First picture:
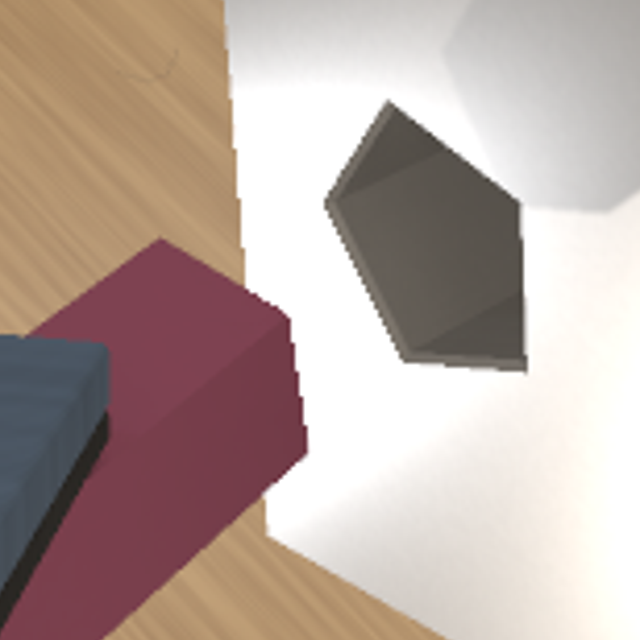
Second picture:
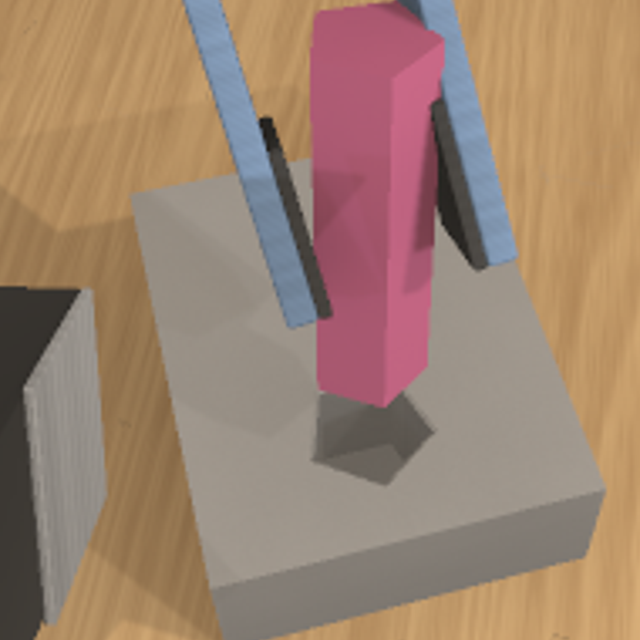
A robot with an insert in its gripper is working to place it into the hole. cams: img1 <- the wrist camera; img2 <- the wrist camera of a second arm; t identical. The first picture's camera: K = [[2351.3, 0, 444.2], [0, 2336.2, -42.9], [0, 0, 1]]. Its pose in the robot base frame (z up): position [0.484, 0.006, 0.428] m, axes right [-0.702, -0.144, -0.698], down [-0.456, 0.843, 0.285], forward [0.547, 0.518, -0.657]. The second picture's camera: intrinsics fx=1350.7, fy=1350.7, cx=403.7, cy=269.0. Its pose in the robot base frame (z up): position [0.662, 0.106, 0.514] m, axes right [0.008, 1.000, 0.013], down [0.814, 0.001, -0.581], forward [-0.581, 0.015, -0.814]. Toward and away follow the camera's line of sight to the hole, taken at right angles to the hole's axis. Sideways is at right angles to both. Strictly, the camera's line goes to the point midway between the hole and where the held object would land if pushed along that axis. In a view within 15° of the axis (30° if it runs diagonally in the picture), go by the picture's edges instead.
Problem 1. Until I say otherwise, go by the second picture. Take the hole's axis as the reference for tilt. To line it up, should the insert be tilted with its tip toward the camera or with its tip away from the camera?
Tilt it 11° with its tip away from the camera.
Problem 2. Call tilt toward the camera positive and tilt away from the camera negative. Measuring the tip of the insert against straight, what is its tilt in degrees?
+11°
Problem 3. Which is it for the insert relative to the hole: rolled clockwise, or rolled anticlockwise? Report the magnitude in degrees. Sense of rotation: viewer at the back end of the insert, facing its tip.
anticlockwise, 1°
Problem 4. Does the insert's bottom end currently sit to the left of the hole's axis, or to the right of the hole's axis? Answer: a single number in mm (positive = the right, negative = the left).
+0.1
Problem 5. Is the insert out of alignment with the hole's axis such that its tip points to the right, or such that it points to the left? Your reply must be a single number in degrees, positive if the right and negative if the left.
-1
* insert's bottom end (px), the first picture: (212, 357)
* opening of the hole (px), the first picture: (429, 248)
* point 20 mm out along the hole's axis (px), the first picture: (197, 368)
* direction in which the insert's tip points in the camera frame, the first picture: [0.55, -0.38, 0.74]
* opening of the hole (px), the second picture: (368, 426)
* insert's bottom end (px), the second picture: (367, 364)
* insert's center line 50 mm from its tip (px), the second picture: (371, 71)
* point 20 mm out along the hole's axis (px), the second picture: (367, 357)
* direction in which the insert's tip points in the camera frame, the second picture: [-0.03, 0.73, 0.68]
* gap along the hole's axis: 18.6 mm
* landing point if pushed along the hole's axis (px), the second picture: (368, 428)
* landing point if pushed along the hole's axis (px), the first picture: (425, 247)
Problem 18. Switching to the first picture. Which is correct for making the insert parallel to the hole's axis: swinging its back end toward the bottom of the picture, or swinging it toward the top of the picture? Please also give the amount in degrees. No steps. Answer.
up, 9°
